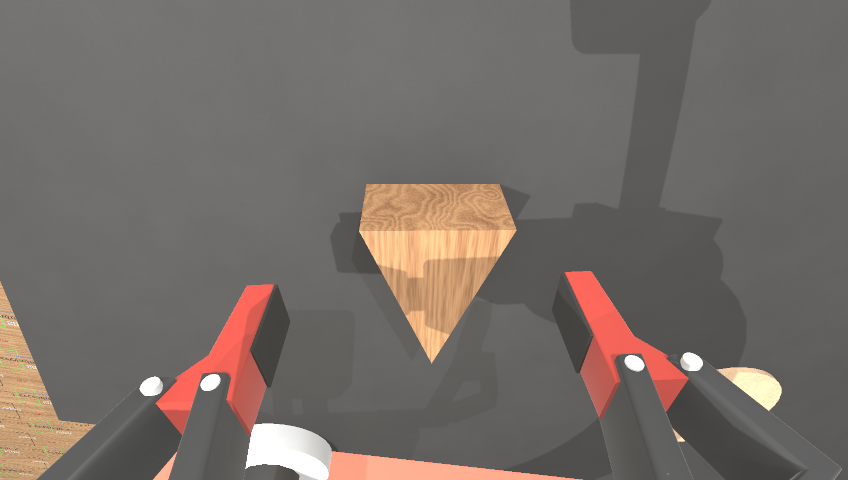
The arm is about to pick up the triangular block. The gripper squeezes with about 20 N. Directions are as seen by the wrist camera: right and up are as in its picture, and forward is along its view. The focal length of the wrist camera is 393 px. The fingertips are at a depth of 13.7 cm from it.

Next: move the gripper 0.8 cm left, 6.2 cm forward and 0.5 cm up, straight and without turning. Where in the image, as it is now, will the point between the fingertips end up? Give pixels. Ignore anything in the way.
(405, 270)

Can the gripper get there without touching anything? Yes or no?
Yes

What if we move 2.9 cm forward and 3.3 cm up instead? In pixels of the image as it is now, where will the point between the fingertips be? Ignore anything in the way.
(421, 208)

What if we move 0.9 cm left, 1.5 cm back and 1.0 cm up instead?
(391, 274)
